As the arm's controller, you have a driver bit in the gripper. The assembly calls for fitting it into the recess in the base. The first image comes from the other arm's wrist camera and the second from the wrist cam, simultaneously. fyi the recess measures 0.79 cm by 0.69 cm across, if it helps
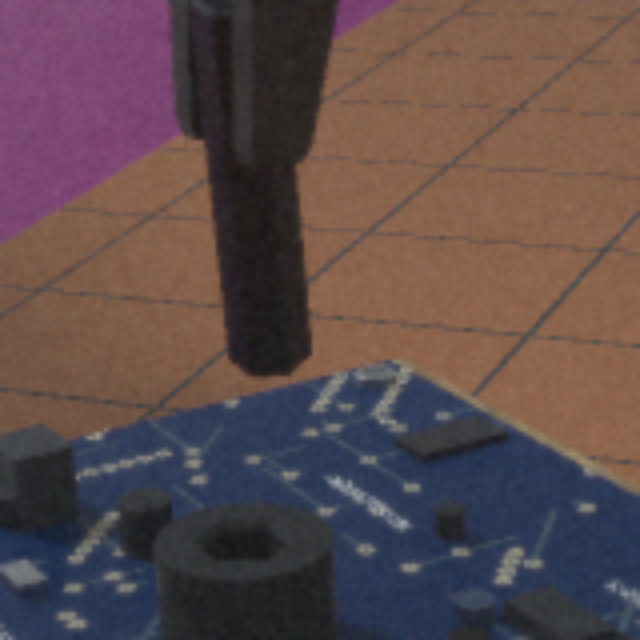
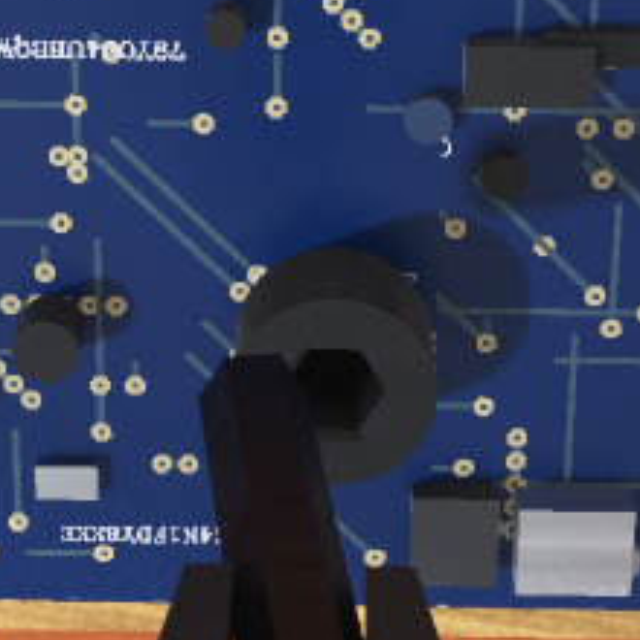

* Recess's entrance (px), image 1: (243, 540)
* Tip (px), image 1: (271, 360)
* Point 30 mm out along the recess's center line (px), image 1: (222, 214)
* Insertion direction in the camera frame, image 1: [0.07, 0.92, 0.37]
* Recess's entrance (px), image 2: (334, 393)
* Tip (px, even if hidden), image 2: (251, 391)
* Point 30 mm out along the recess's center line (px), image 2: (338, 606)
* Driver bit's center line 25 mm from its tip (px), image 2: (295, 620)
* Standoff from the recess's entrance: 13.5 mm
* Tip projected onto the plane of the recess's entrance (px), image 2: (256, 310)
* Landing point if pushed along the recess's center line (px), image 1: (278, 498)
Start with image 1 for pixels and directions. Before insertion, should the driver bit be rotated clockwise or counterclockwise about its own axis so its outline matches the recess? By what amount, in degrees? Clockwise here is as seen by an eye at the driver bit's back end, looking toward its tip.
0 deg
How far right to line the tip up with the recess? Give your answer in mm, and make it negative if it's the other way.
-3.4
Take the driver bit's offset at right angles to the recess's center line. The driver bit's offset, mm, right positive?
3.4 mm
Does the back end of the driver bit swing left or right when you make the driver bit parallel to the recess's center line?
Right
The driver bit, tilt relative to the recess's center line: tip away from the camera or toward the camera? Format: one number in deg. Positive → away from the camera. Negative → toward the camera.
+10
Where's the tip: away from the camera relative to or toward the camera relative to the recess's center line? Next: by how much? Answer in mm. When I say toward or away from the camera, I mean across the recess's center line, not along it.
Away, 8.5 mm
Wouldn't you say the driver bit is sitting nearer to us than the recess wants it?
No
